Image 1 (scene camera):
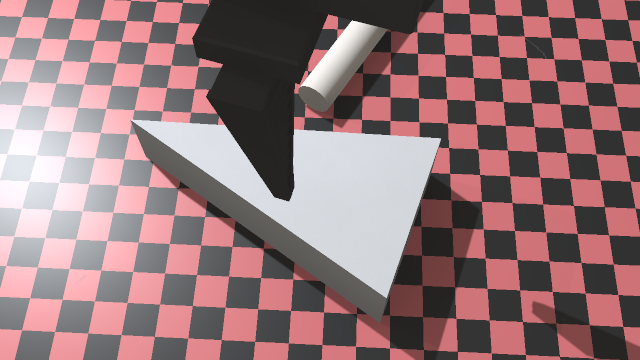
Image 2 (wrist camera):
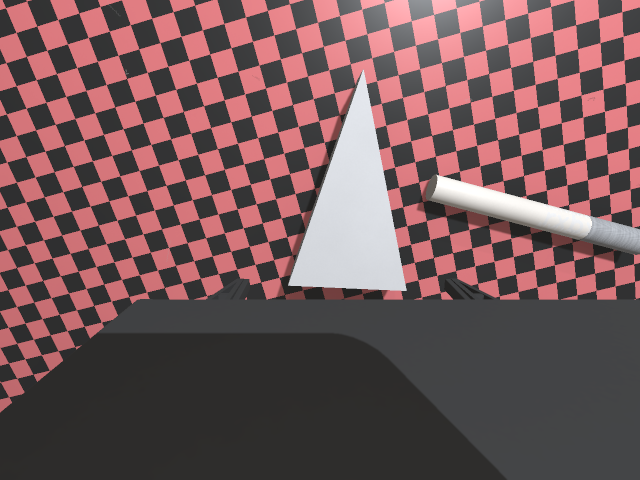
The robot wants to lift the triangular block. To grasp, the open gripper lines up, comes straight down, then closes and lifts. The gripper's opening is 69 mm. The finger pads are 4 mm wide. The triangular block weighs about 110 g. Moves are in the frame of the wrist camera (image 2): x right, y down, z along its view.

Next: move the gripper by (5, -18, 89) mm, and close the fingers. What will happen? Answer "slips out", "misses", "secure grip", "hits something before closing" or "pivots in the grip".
secure grip

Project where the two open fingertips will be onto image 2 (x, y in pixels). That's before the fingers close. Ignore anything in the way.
(287, 235) and (400, 235)

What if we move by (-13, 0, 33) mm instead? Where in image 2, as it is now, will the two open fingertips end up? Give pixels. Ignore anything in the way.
(235, 274) and (388, 274)

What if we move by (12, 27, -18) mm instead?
(278, 380) and (505, 380)
